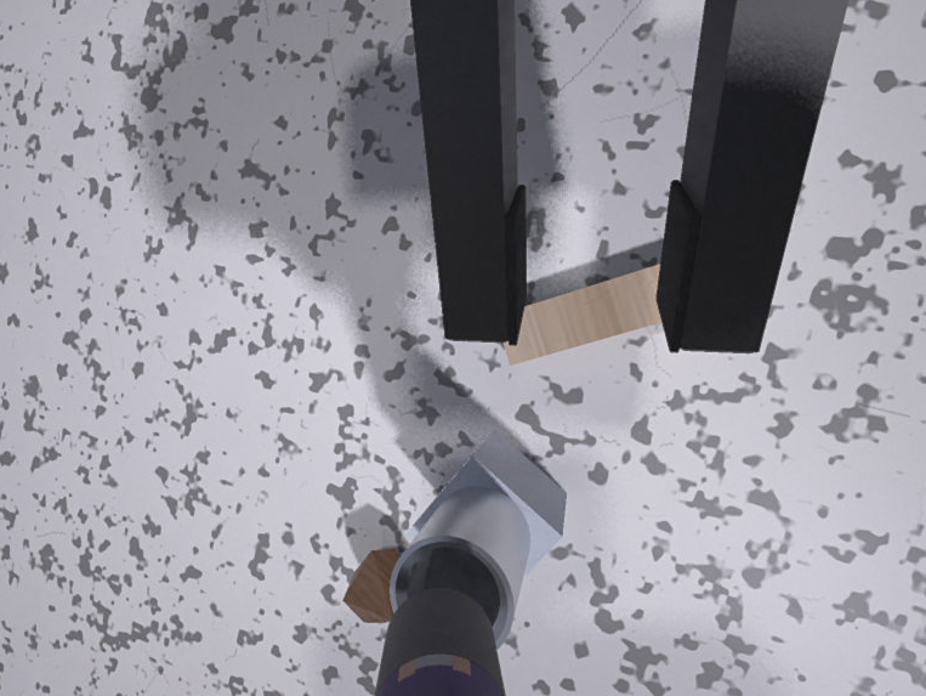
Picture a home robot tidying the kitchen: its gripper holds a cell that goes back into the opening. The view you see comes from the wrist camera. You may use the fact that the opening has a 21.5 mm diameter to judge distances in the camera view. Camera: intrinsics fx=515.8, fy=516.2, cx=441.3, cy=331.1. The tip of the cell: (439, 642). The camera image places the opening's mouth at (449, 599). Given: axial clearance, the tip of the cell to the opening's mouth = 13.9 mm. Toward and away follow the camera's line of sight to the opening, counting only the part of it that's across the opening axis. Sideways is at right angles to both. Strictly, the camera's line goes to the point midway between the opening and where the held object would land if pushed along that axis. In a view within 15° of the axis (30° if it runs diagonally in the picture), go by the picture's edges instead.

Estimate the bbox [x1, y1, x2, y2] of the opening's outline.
[403, 551, 498, 648]
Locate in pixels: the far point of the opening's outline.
(431, 640)
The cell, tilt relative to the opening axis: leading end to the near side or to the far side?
Far side
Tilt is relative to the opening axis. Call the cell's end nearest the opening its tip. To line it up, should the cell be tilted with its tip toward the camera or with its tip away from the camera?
Tilt it 10° with its tip toward the camera.
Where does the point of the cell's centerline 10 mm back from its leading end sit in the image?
(440, 674)
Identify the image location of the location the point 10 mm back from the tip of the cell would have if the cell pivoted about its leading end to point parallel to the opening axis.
(424, 677)
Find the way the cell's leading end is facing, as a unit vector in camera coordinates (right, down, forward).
[0.00, 0.04, 1.00]
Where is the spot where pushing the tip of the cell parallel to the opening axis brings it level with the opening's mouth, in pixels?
(457, 603)
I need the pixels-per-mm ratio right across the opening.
4.7
